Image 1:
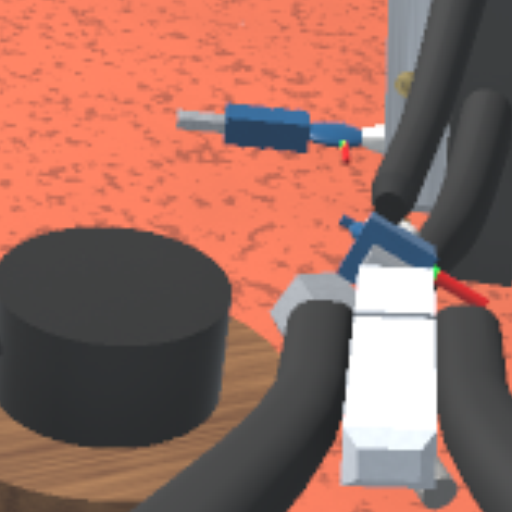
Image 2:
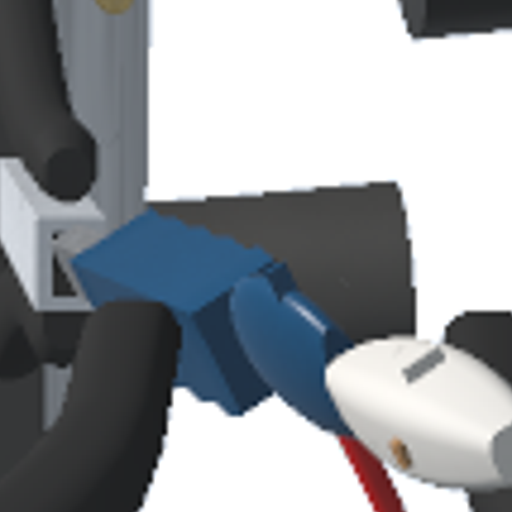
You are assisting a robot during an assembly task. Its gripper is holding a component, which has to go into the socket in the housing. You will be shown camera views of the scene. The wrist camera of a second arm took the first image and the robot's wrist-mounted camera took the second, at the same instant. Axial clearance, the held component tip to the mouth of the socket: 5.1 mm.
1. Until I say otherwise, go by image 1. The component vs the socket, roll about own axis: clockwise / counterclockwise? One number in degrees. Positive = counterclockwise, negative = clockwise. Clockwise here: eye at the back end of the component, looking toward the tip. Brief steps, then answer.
Across its tip, its midline runs from (364, 262) to (405, 286)
Matched to the socket, that would run from (361, 273) to (409, 275)
So it's rolled about 29° counterclockwise
Answer: 29
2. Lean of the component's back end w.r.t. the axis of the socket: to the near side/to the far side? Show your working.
Tip at (385, 274)
50 mm back along its center line: (390, 244)
If it were straight, that would be at (392, 147)
The difference has a component of 92.8 px to the far side
At about 6.8 px/mm, that's 92.8 / 6.8 = 13.6 mm
Its back end leans asin(13.6 / 50) = 16° that way, so its tip points to the near side
Answer: far side
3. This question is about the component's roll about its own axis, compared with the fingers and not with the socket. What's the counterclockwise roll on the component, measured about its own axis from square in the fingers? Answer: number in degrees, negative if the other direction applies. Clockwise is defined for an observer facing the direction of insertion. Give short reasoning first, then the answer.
Across its tip, its midline runs from (364, 262) to (405, 286)
Square in the fingers, that would run from (361, 273) to (409, 275)
So it's rolled about 29° counterclockwise
Answer: 29
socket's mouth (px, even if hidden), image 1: (395, 291)
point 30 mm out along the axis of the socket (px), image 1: (399, 204)
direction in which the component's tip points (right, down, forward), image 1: [-0.02, 0.11, -0.99]
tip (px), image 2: (77, 259)
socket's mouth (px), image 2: (70, 263)
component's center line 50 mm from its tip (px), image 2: (378, 389)
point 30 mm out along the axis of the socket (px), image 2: (117, 335)
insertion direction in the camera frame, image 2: [-0.20, -0.19, 0.96]
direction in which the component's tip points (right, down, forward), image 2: [-0.46, -0.19, 0.87]
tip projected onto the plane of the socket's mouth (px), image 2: (70, 249)
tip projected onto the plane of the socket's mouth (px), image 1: (384, 291)
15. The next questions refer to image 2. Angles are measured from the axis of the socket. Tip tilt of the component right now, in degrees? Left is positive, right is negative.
+16°
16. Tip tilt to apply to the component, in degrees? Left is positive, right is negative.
-16°
